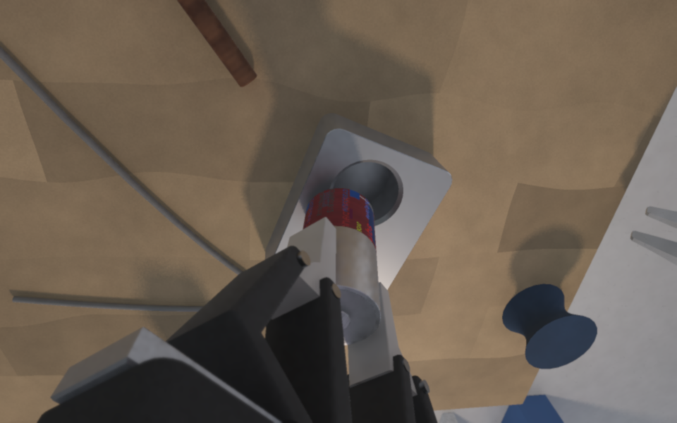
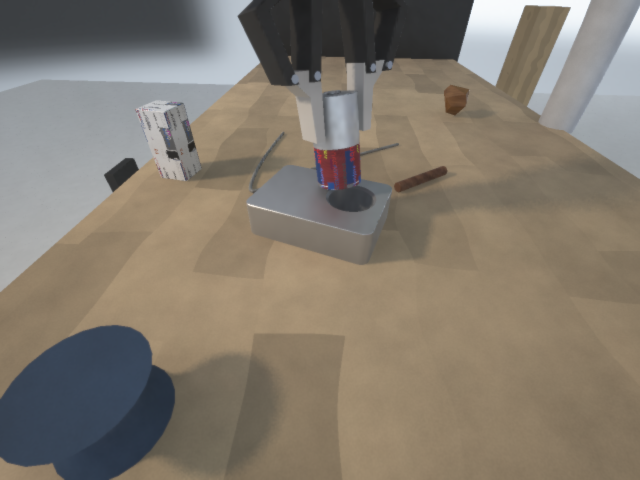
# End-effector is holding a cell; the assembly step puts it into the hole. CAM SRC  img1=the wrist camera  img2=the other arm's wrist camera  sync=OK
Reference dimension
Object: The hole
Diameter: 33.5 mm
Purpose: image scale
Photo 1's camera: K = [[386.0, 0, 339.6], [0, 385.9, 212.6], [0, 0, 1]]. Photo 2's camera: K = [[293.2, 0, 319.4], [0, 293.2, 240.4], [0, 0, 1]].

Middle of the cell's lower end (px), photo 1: (339, 216)
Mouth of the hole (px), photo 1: (366, 195)
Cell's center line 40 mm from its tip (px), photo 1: (336, 275)
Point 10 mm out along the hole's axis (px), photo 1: (370, 205)
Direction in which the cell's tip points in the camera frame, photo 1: [0.03, -0.58, 0.81]
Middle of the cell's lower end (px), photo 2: (339, 181)
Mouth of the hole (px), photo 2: (351, 197)
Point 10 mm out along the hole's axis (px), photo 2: (352, 185)
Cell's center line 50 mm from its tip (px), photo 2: (333, 111)
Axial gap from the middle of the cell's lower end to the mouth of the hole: 5.3 mm
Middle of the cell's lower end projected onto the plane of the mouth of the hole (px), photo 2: (339, 187)
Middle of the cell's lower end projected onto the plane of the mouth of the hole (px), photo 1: (338, 211)
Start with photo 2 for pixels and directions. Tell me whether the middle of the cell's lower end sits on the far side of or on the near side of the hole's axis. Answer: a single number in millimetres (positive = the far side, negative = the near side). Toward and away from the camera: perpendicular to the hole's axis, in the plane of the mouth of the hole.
12.8
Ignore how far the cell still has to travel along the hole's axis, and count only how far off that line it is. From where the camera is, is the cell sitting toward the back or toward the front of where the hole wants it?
back
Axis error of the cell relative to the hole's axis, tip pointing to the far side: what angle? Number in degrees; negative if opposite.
-9
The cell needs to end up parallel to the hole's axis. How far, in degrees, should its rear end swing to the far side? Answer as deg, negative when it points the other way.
-9
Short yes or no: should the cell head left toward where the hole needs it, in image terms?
No
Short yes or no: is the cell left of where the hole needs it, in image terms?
Yes
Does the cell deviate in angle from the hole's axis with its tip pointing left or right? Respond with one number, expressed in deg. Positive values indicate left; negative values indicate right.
-8
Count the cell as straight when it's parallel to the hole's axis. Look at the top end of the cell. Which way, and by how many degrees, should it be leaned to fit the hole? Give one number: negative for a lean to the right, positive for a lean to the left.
-8°
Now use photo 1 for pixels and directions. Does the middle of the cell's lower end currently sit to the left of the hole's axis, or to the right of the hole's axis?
Left
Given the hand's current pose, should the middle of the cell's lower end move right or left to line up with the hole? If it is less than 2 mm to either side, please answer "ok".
Right
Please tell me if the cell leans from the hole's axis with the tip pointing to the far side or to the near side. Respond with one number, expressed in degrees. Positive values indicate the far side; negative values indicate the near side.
-4
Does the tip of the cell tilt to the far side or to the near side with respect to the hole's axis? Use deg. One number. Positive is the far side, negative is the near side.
-4
